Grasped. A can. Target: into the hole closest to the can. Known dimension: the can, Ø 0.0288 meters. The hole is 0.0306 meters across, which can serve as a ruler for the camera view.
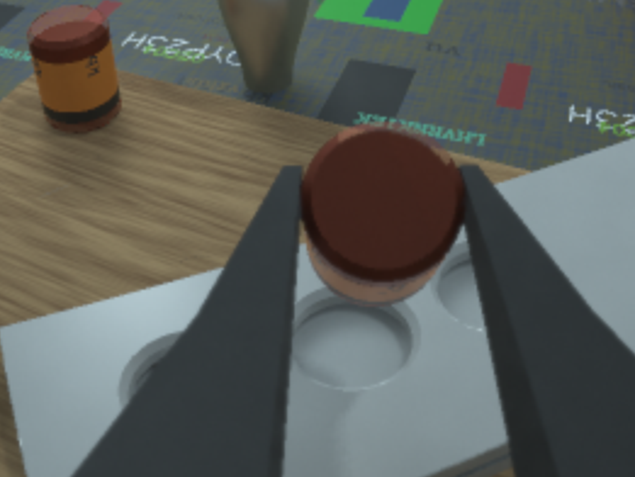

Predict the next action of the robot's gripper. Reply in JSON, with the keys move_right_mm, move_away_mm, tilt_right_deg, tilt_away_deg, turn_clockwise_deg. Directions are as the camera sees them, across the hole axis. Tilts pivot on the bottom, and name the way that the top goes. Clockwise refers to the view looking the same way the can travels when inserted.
{"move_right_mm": -4.9, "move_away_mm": 5.4, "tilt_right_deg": -1, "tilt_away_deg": 34, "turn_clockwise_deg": 0}

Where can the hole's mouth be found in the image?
(351,334)

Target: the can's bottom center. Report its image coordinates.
(374,240)

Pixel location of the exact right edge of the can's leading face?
(432,241)

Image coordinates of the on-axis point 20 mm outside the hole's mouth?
(351,279)

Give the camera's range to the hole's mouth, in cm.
21.8 cm

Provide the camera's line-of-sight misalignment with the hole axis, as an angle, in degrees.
39.7°

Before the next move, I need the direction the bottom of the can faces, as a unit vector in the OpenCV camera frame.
[-0.01, 0.37, 0.93]

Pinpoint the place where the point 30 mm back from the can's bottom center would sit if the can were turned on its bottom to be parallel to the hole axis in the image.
(377,128)

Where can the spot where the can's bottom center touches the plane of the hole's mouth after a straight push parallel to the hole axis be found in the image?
(370,351)

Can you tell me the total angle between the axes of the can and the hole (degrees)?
34.5°
